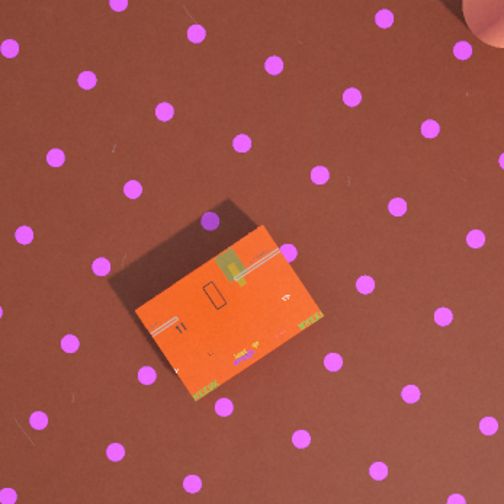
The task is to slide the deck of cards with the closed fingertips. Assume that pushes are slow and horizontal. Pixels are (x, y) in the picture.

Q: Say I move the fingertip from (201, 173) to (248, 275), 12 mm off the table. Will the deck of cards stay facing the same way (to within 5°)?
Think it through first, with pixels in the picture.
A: In the picture, it goes mostly down.
The center of mass is at (228, 311).
The push's line passes right of the center of mass.
Pushing down, right of the center of mass, turns it clockwise.
Answer: No.
